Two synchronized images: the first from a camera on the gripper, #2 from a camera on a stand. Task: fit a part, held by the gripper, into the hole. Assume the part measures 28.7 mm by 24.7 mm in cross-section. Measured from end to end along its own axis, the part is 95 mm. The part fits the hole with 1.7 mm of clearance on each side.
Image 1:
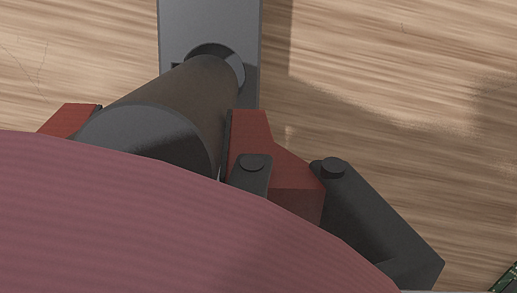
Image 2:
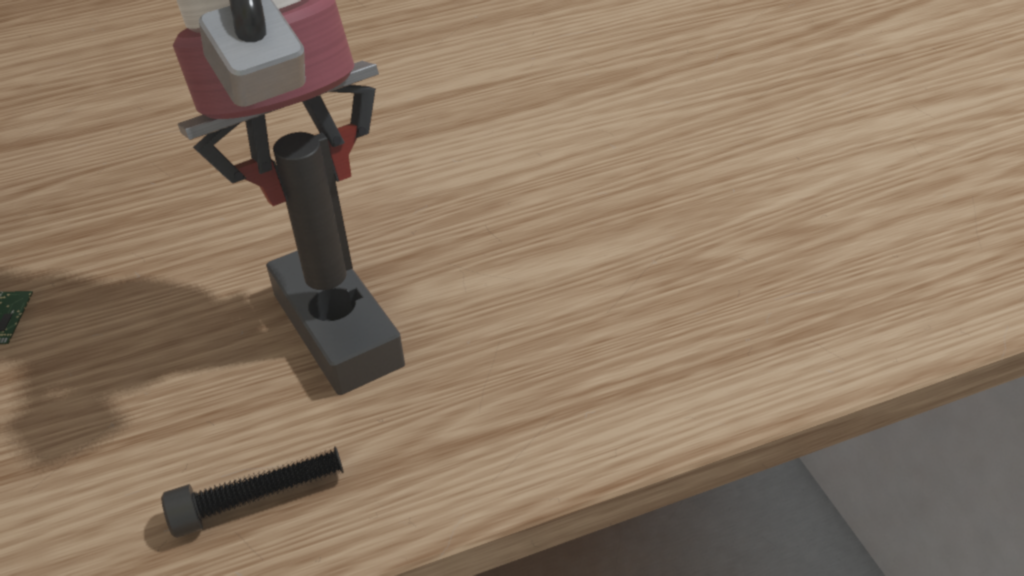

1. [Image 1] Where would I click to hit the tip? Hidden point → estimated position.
[207, 86]
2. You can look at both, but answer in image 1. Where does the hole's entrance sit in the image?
[213, 76]
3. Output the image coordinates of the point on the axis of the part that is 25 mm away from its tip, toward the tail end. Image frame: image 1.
[198, 98]
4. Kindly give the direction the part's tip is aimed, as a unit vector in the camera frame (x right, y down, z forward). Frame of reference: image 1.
[-0.01, -0.30, 0.95]
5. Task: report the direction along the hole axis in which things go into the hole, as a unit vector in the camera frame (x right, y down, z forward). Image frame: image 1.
[-0.01, -0.30, 0.95]
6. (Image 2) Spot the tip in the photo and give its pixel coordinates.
[325, 276]
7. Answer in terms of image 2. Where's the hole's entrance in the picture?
[332, 303]
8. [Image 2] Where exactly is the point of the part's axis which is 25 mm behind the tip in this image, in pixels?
[318, 244]
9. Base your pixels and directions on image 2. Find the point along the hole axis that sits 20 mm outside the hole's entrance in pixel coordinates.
[326, 279]
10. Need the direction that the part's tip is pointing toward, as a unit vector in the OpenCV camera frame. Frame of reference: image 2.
[0.04, 0.72, 0.69]
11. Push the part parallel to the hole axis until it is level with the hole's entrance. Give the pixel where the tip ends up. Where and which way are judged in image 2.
[331, 302]
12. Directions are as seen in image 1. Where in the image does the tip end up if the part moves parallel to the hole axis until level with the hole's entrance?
[212, 78]
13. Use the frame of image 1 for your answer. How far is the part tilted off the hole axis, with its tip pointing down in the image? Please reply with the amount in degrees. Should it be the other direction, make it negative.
0
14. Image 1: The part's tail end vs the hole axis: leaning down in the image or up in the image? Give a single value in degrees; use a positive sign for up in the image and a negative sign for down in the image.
0
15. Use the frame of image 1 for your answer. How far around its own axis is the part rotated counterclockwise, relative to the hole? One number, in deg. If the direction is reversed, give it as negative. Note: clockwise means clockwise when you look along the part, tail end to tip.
0
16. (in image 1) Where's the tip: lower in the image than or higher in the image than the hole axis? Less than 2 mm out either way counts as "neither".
neither
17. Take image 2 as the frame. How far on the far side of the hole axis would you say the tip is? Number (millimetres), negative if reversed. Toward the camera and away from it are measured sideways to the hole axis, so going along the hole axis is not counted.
1.1
